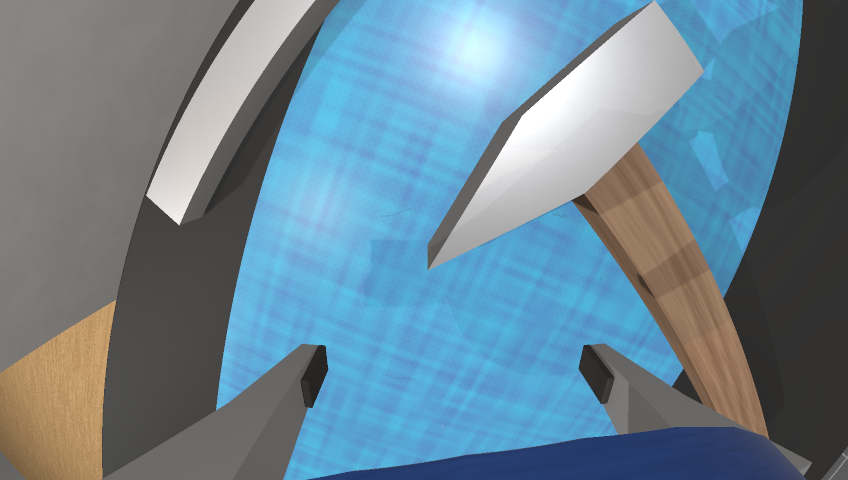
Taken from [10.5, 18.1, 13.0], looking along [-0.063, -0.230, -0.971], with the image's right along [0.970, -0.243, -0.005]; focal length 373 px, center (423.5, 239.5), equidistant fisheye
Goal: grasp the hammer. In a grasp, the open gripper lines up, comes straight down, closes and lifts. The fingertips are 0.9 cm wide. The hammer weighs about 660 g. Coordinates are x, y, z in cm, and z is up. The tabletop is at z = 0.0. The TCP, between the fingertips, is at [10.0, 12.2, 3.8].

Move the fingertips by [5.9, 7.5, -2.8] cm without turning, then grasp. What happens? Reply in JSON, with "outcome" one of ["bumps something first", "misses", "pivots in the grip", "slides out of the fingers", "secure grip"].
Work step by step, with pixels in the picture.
Open fingertips: [458, 61] and [662, 87]
Their height above the table: 1.1 cm
Way in: a finger hits the hammer at [695, 71].
Answer: {"outcome": "bumps something first"}
